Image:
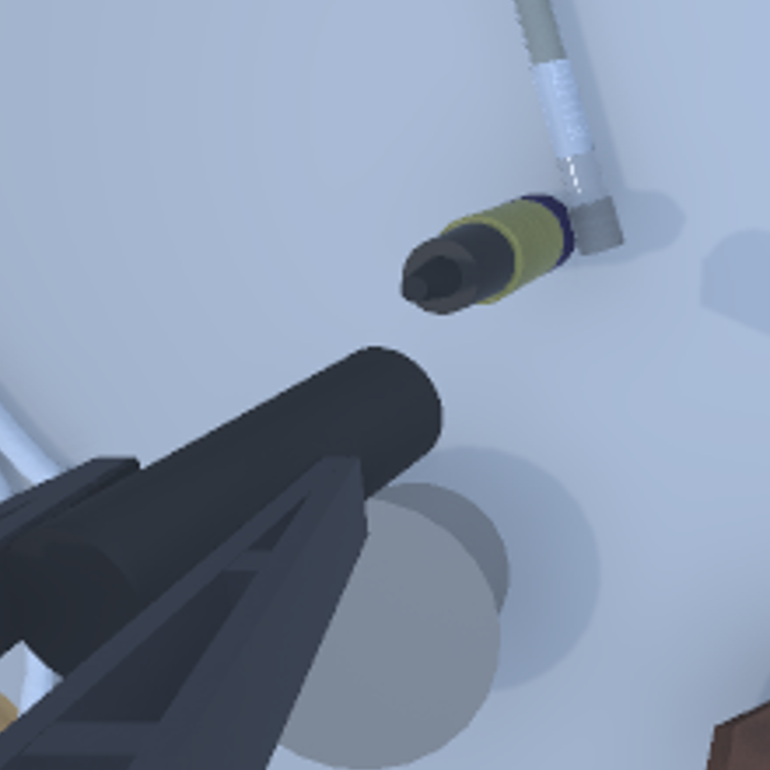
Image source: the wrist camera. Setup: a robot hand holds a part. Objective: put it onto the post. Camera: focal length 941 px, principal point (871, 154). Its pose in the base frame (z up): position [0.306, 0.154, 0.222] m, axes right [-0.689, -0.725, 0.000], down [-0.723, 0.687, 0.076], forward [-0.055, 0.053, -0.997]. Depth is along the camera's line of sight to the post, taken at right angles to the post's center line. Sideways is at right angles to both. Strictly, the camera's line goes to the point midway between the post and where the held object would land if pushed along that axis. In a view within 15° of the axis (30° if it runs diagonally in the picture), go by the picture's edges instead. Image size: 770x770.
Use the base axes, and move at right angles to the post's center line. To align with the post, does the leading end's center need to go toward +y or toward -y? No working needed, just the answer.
-y
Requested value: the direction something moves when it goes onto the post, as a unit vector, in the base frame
[0.00, 0.00, -1.00]
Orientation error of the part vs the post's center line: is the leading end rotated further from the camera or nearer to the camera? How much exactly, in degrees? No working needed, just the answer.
nearer, 14.8°
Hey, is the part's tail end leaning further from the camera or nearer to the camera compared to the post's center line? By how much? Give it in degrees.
further, 14.8°
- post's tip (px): (413, 289)
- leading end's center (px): (389, 404)
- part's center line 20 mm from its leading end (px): (281, 474)
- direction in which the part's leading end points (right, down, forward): [0.22, -0.21, 0.95]
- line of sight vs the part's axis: 47.1°
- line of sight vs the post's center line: 28.4°
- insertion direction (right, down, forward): [0.00, -0.08, 1.00]
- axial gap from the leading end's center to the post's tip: 20.6 mm
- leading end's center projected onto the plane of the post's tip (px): (449, 364)
